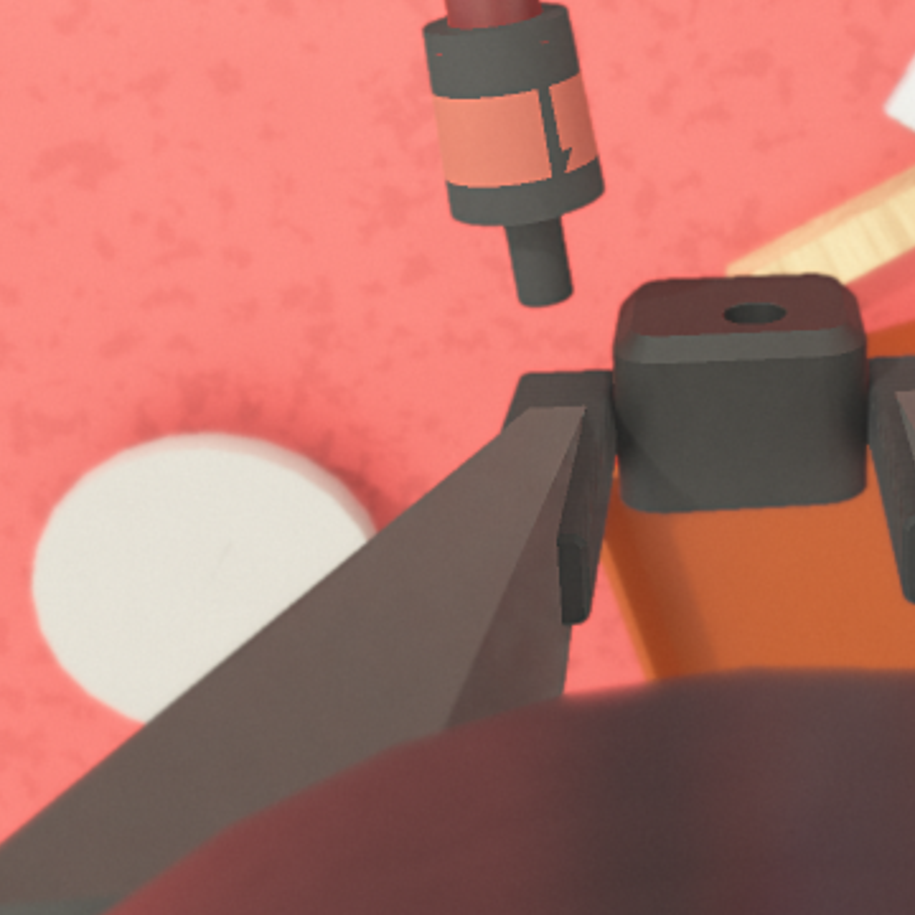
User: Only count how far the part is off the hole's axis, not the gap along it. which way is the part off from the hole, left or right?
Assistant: left
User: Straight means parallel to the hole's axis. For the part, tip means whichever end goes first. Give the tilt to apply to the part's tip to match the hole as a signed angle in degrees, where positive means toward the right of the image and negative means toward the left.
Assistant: -6°
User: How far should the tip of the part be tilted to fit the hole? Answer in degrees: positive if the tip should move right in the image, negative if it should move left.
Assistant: -6°
